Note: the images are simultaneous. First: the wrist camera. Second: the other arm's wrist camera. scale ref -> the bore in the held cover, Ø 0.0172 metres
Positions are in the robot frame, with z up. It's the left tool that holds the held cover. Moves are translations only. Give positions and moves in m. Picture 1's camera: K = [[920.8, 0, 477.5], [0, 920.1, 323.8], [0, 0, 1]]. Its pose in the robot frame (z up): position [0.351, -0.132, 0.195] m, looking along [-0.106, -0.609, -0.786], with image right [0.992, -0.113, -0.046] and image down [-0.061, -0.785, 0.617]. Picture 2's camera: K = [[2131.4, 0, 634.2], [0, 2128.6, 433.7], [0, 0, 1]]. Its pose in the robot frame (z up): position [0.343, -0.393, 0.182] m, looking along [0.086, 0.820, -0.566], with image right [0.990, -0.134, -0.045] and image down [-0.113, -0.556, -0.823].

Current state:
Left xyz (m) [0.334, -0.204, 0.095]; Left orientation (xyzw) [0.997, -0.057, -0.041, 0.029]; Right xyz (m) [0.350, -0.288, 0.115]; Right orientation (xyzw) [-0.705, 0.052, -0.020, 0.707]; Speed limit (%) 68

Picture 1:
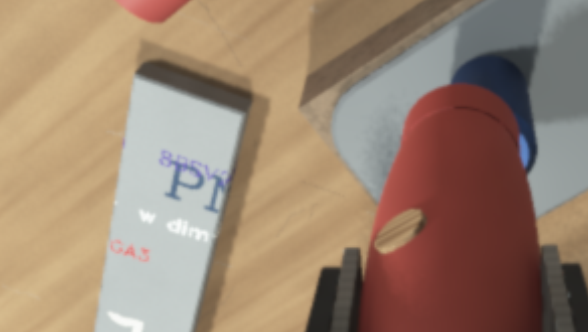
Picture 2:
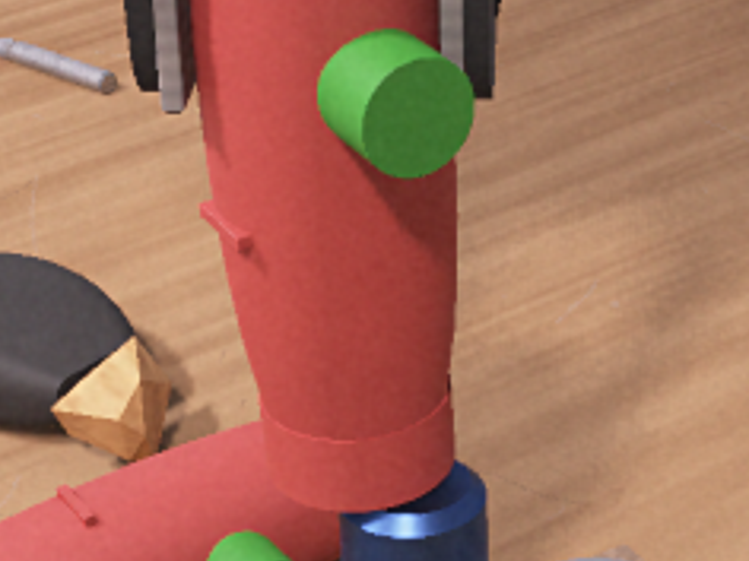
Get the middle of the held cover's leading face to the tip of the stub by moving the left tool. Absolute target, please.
[0.339, -0.208, 0.094]
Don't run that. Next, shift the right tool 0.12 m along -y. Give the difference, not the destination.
[0.000, -0.120, 0.000]
